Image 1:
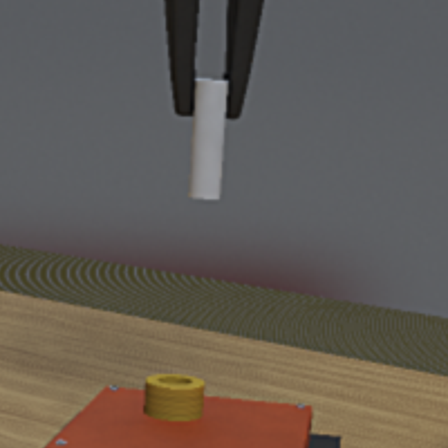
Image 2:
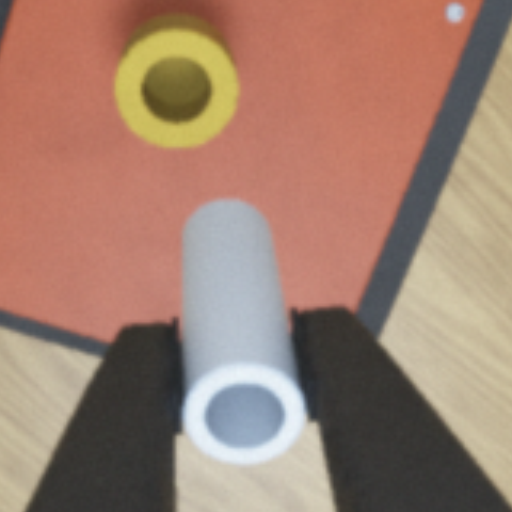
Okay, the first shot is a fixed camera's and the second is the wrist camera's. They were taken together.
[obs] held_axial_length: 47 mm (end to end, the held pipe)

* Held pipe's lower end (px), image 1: [204, 197]
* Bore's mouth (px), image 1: [175, 380]
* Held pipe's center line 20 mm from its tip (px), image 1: [207, 148]
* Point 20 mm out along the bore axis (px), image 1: [177, 335]
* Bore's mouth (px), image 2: [176, 90]
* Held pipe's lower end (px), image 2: [227, 241]
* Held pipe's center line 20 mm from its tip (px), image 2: [233, 303]
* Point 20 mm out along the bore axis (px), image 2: [176, 120]
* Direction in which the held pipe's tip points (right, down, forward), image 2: [-0.15, -0.21, 0.97]
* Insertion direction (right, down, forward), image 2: [-0.15, -0.21, 0.97]
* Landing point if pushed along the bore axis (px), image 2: [213, 87]
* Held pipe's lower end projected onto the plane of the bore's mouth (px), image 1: [192, 380]

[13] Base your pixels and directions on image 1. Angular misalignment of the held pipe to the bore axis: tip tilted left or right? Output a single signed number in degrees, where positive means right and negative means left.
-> 0.0

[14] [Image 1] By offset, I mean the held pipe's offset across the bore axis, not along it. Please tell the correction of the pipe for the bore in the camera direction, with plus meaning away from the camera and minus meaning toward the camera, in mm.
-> -2 mm
